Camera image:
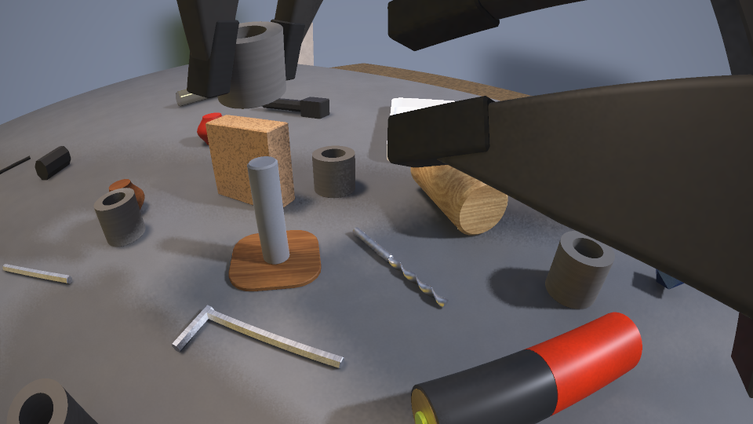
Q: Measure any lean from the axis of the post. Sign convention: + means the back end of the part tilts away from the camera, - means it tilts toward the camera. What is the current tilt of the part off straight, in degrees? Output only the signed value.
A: -15

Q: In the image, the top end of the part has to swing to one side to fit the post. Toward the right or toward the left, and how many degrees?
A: Toward the right, 2°

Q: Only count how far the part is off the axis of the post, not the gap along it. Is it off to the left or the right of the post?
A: left
